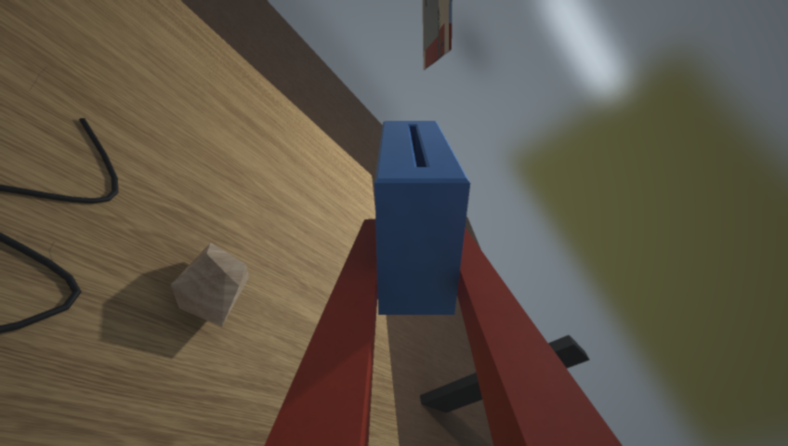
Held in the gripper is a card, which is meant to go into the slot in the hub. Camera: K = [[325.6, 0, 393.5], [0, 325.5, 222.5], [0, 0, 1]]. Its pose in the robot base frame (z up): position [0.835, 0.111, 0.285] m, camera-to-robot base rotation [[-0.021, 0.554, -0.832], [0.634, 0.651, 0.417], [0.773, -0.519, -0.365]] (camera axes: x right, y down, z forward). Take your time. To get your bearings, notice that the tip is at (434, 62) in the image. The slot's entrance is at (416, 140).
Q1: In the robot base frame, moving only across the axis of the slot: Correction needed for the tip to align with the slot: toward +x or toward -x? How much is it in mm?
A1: +x, 16.3 mm
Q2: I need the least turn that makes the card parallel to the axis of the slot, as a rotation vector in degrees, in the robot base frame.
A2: [-3, 6, 7]
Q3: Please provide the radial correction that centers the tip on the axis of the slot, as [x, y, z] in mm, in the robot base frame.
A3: [16.3, -5.2, -4.1]
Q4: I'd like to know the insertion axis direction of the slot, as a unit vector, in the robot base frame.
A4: [0.09, 0.77, -0.63]
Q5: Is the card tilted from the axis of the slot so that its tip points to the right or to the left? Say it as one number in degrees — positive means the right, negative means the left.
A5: +3
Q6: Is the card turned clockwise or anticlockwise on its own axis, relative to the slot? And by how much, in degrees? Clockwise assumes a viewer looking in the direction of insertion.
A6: anticlockwise, 3 degrees
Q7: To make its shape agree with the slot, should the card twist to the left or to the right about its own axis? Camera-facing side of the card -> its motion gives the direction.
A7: left
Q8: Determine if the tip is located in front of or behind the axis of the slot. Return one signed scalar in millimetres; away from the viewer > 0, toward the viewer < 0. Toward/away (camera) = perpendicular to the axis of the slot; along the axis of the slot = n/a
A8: +16.8
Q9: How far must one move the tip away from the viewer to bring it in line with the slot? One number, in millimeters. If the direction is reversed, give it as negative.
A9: -16.8
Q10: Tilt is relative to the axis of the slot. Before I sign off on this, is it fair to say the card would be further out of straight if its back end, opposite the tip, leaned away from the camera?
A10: Yes
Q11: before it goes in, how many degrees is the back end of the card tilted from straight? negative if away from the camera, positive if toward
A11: -9°
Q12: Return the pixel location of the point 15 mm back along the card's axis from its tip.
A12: (434, 15)
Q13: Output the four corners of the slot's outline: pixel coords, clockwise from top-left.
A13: (409, 124), (415, 124), (427, 166), (417, 166)
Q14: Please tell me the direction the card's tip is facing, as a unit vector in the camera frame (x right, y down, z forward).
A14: [0.05, 0.94, 0.34]
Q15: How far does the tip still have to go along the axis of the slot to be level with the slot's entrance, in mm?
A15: 24.6 mm
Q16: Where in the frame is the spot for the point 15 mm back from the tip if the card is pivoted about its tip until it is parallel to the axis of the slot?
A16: (437, 14)
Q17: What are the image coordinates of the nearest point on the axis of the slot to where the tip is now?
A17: (418, 64)
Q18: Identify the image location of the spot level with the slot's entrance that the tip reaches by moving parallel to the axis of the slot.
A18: (430, 130)
